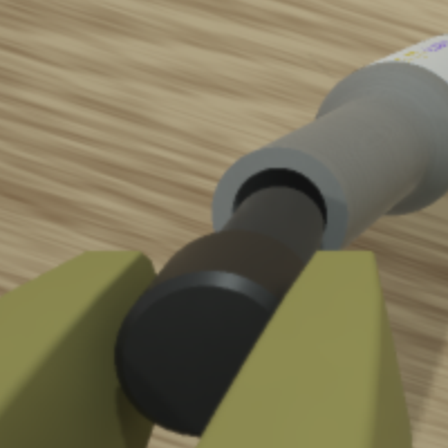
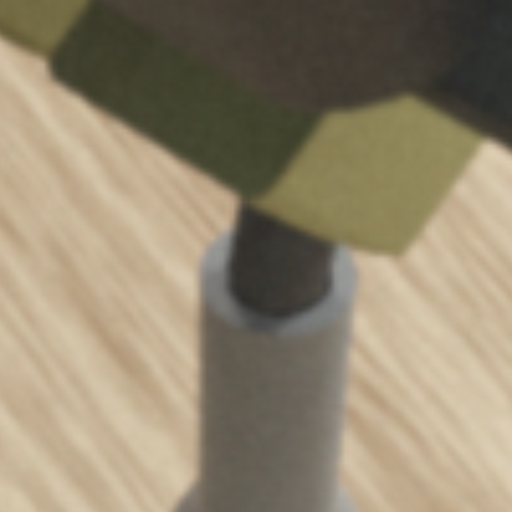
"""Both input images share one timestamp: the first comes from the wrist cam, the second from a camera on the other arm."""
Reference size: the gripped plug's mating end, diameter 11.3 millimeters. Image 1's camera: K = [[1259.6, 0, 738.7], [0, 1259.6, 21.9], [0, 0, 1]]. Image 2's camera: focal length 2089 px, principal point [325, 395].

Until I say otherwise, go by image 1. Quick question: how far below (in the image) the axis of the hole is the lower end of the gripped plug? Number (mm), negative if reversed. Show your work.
Tip at [278, 229], hole at [279, 214]
Gap along the axis ≈ 2.4 mm
Pushed straight in, it lands at [285, 224]
Its miss has a component of 9.7 px toward the bottom of the picture
Scale that way ≈ 8.0 px/mm
Offset = 9.7 / 8.0 = 1.2 mm
Final answer: 1.2

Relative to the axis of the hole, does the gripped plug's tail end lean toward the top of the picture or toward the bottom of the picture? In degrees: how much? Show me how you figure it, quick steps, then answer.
Tip at [278, 229]
30 mm back along its center line: [227, 319]
If it were straight, that would be at [166, 307]
The difference has a component of 13.9 px toward the bottom of the picture
At about 10.01 px/mm, that's 13.9 / 10.01 = 1.4 mm
Its tail end leans asin(1.4 / 30) = 3° that way, so its tip points toward the top of the picture
Final answer: down, 3°

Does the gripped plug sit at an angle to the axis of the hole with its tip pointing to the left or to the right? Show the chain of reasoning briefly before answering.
Tip at [278, 229]
30 mm back along its center line: [227, 319]
If it were straight, that would be at [166, 307]
The difference has a component of 58.3 px to the right
At about 10.26 px/mm, that's 58.3 / 10.26 = 5.7 mm
Its tail end leans asin(5.7 / 30) = 11° that way, so its tip points to the left
Final answer: left
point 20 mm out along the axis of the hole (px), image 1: [211, 260]
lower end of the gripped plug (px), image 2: [276, 269]
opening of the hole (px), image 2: [278, 274]
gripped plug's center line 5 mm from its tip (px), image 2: [284, 242]
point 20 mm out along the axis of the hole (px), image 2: [284, 136]
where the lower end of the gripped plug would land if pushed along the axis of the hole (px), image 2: [276, 284]

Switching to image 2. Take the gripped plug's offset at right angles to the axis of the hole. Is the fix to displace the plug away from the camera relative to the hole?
Yes

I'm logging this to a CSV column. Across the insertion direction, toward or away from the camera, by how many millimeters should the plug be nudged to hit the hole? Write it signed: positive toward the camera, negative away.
-1.4
